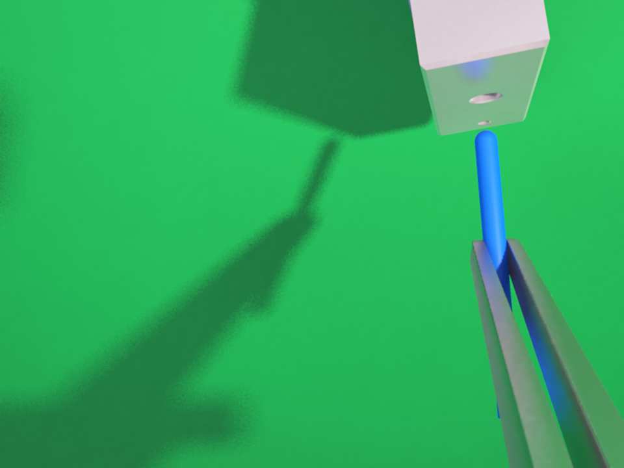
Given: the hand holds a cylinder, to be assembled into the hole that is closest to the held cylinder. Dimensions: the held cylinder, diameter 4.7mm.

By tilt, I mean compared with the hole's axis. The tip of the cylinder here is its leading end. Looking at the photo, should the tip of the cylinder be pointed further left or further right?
It should be pointed further left.
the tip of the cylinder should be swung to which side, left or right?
left
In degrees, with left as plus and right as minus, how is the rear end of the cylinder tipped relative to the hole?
+4°
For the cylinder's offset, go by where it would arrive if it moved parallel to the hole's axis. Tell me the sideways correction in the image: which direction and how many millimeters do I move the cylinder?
Right, 1 mm
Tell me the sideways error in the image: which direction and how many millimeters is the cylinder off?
Left, 1 mm
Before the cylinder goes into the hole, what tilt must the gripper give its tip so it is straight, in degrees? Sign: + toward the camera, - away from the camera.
+3°
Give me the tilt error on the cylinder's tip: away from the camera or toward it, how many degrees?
Away from the camera, 3°
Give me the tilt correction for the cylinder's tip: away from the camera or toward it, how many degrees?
Toward the camera, 3°
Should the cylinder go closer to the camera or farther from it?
Closer
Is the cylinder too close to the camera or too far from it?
Too far
